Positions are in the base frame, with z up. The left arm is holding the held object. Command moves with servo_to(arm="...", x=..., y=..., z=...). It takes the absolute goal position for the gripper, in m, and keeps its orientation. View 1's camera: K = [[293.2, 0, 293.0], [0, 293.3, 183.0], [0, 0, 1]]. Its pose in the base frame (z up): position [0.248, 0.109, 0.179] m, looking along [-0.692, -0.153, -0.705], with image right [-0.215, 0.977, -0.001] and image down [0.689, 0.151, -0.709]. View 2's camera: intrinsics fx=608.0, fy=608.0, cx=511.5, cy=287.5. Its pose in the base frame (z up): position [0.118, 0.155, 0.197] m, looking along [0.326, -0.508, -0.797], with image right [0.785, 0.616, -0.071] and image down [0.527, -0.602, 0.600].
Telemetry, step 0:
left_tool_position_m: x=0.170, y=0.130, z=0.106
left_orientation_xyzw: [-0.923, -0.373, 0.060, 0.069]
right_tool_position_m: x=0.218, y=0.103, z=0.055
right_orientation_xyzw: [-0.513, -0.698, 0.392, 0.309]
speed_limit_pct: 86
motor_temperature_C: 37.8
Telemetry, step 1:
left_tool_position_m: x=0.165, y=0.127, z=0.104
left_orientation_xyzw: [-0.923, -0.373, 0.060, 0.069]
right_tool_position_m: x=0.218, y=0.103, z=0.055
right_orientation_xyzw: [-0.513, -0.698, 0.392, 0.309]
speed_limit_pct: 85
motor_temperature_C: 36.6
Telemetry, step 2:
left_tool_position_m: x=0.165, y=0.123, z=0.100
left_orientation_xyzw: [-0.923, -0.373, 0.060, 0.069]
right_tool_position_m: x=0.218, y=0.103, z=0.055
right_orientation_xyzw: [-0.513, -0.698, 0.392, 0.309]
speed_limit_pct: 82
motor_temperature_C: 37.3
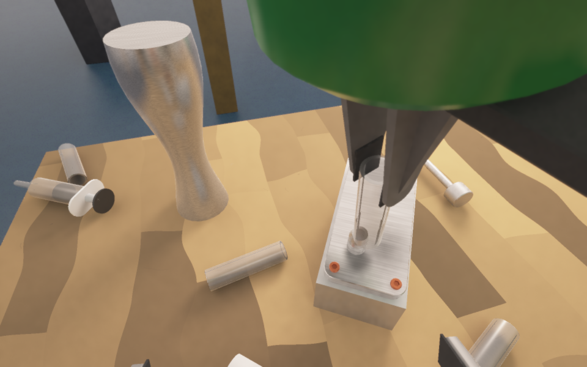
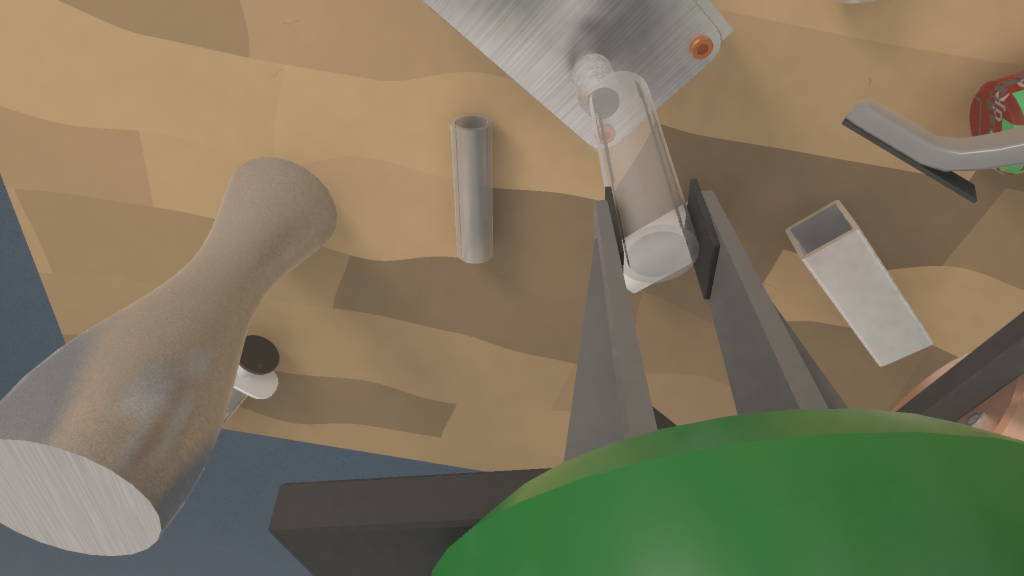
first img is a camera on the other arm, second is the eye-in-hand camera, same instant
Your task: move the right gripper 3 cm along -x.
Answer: servo_to(arm="right", x=0.188, y=0.103, z=0.055)
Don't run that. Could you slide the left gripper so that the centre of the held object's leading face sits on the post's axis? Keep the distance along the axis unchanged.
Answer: servo_to(arm="left", x=0.163, y=0.120, z=0.100)
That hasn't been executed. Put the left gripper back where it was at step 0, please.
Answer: servo_to(arm="left", x=0.170, y=0.130, z=0.106)
